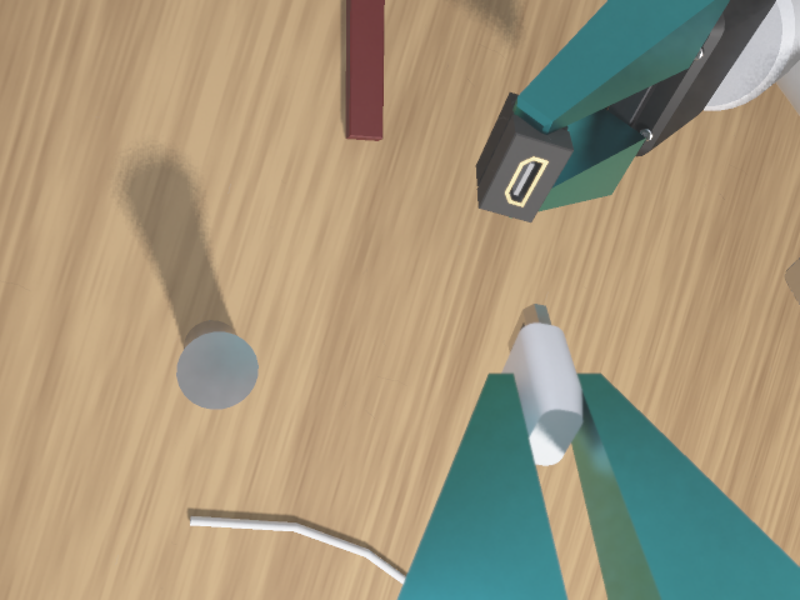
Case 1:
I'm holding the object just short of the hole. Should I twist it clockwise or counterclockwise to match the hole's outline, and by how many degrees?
Clockwise, 4 degrees.
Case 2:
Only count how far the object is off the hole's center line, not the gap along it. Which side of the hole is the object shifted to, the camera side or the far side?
The camera side, 2.3 mm.
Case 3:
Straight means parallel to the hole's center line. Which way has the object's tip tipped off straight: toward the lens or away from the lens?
Away from the lens, by 9°.
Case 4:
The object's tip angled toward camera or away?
away
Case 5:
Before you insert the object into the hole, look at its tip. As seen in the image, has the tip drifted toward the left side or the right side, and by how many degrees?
The left side, 5 degrees
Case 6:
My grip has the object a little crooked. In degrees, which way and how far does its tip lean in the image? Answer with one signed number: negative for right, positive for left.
5°
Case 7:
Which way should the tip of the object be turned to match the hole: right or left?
Right
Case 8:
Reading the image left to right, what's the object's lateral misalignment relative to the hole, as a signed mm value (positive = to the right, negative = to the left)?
-4.4 mm
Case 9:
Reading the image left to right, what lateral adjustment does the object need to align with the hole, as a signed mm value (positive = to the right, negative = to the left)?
+4.4 mm
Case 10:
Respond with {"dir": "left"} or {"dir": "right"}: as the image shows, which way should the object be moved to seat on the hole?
{"dir": "right"}
